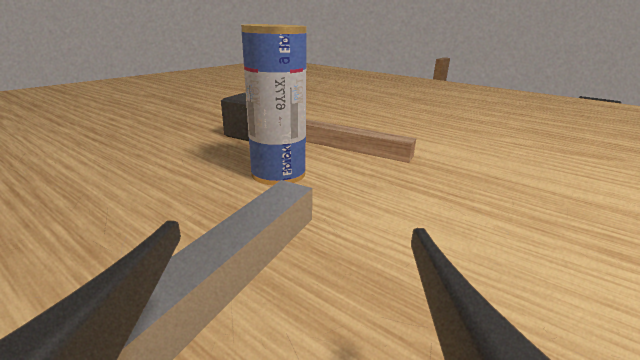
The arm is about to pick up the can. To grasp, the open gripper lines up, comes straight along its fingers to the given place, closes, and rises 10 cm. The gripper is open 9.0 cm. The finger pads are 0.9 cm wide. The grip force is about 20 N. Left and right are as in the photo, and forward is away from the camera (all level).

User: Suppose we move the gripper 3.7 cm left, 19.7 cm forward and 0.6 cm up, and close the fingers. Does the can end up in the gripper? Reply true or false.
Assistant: true
